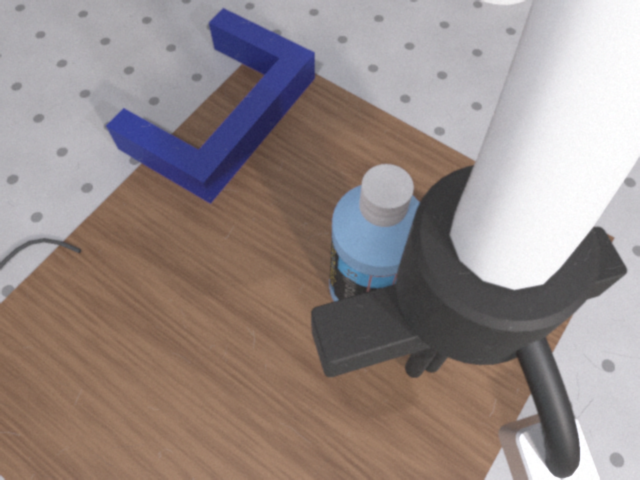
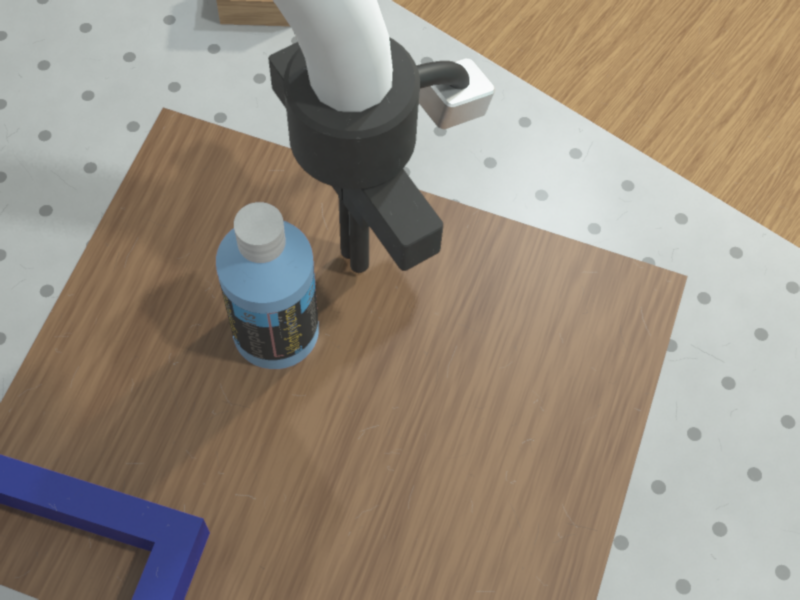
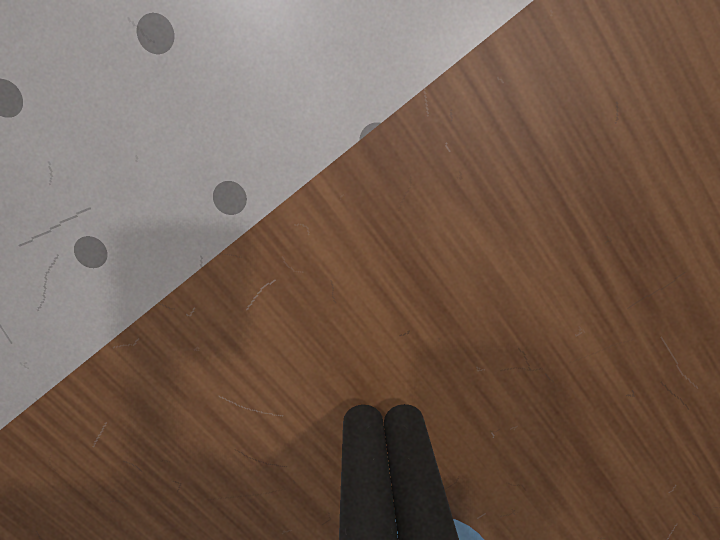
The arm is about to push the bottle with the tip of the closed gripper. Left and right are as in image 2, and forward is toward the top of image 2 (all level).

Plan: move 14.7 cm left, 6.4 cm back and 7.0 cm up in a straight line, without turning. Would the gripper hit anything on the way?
Yes
